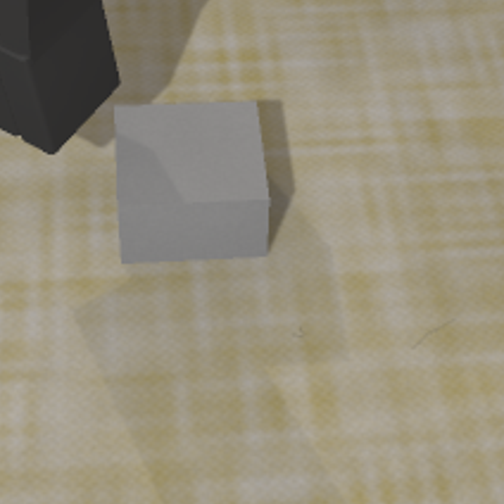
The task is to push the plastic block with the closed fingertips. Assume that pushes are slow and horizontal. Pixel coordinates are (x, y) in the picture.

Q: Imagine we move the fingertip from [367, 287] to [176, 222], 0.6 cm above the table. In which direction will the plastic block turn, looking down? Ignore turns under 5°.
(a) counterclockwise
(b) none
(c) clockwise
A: c
